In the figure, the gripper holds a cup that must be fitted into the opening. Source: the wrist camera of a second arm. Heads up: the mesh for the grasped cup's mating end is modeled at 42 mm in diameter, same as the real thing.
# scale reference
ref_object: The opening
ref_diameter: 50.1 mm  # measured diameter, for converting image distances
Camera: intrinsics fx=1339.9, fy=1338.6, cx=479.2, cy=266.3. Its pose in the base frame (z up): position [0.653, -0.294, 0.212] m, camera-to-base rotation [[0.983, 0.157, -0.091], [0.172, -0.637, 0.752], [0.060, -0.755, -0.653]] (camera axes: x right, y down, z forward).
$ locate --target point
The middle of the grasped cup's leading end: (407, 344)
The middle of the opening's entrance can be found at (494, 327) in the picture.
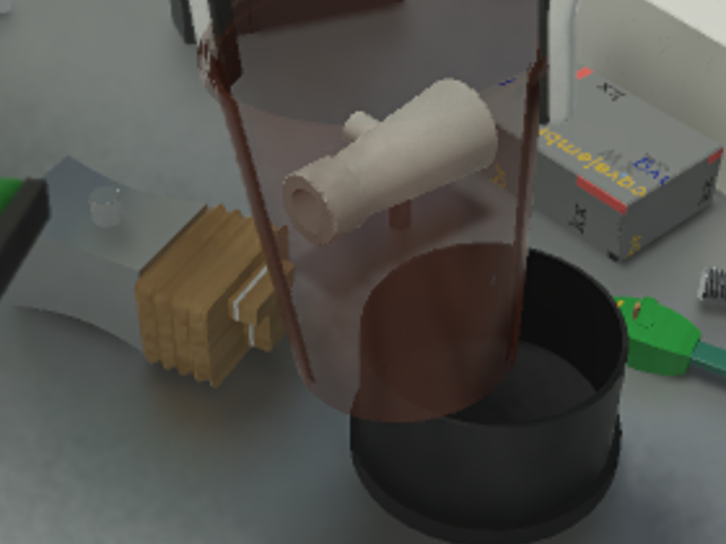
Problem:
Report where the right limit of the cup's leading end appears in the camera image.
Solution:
(518, 343)
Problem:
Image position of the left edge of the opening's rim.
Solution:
(367, 319)
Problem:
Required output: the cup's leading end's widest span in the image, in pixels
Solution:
222
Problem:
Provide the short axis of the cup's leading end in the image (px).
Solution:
144
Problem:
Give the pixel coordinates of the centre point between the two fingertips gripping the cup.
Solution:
(385, 99)
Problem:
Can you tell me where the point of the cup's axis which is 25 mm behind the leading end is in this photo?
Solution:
(397, 237)
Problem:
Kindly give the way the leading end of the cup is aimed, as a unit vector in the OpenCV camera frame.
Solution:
[0.04, 0.79, 0.61]
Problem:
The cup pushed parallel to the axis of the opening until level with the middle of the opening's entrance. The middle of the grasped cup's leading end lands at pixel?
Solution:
(406, 354)
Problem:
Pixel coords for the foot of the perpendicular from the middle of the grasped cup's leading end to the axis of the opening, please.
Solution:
(495, 317)
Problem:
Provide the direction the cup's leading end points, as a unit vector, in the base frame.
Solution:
[0.11, -0.04, -0.99]
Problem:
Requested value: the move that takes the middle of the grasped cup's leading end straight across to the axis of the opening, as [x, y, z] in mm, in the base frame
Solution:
[15.1, 11.3, 0.0]
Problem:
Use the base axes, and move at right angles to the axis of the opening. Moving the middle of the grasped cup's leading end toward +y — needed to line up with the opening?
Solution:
yes
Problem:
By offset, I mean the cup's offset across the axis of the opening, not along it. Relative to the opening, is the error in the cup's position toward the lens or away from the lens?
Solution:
Toward the lens
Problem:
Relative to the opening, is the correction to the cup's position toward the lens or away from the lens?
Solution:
Away from the lens
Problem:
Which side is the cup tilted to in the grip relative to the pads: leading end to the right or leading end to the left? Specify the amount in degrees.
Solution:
0°
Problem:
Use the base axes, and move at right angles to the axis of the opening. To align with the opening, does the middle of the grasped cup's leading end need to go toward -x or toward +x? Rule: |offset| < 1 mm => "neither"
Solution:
+x
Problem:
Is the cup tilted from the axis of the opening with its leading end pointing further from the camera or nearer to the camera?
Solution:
nearer
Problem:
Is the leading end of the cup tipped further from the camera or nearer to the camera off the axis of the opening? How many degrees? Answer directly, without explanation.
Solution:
3° nearer
